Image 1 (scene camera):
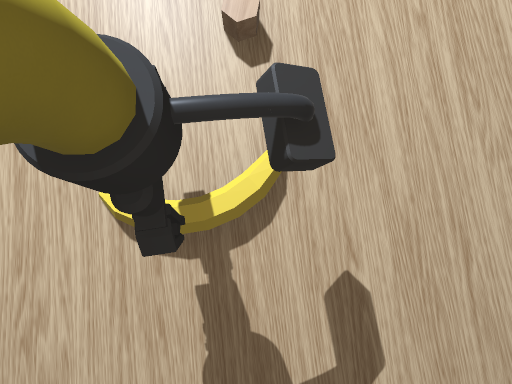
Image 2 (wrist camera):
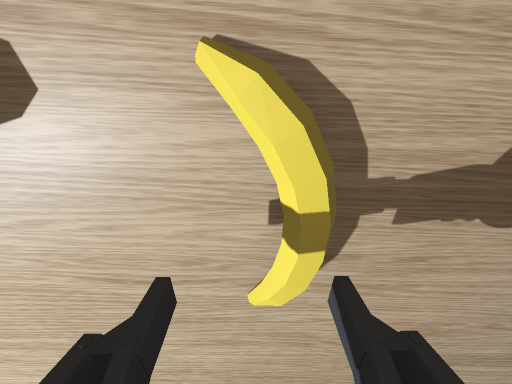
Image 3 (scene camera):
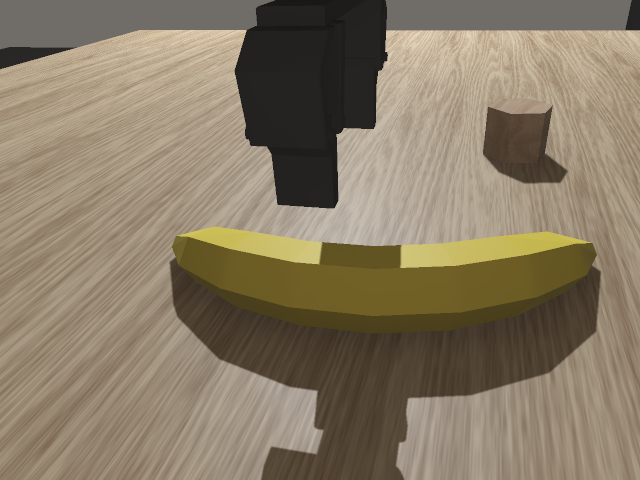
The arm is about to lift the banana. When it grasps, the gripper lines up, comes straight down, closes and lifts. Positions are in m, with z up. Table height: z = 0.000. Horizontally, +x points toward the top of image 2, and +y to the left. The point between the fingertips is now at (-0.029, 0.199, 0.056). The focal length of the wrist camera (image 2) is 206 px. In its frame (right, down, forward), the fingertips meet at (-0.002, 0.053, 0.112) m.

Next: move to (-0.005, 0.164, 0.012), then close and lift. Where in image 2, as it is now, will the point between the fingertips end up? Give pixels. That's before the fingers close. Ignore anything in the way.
(305, 208)

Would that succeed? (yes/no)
yes

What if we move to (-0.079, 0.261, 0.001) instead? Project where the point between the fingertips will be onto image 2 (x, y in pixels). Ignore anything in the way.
(184, 271)

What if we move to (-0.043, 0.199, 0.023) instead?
(252, 262)
